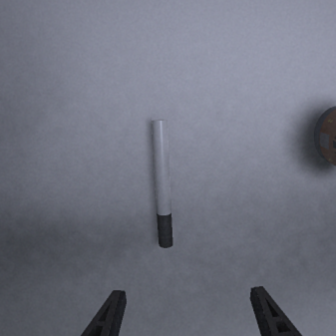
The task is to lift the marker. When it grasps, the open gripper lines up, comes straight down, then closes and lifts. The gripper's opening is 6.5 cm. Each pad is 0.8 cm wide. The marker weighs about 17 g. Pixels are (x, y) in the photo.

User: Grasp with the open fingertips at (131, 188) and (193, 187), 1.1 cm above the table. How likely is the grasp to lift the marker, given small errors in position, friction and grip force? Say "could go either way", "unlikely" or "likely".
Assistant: could go either way
